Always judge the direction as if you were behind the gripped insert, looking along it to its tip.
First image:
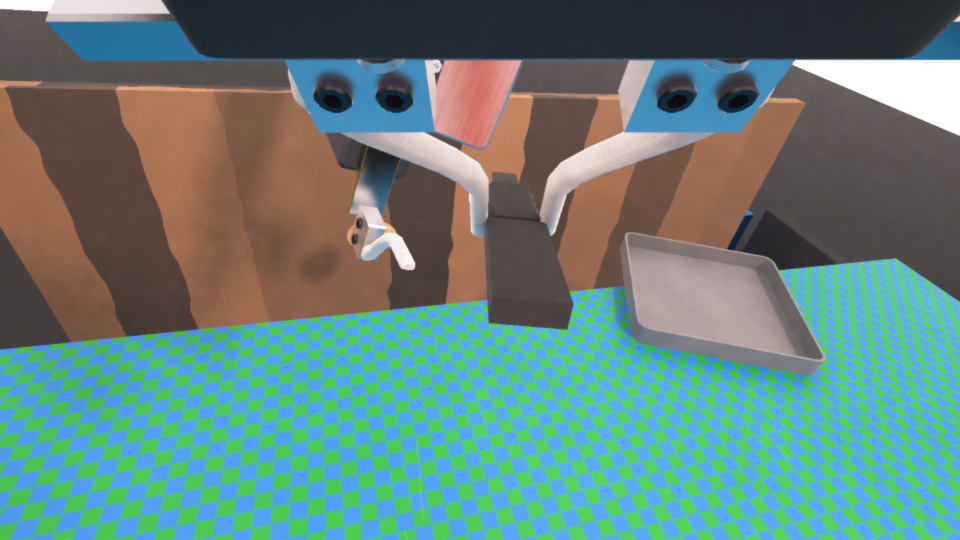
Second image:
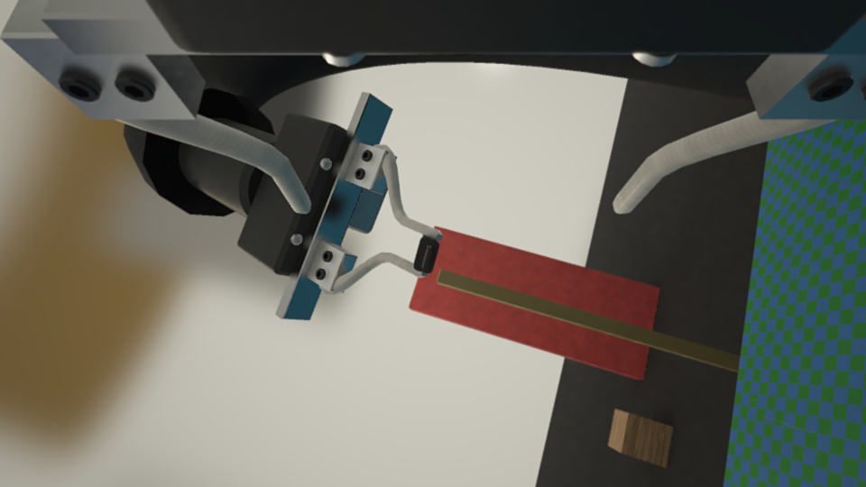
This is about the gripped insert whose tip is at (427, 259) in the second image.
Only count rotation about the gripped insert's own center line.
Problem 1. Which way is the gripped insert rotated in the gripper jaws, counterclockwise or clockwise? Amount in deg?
Clockwise, 6°
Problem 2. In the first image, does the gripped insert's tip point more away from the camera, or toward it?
Away
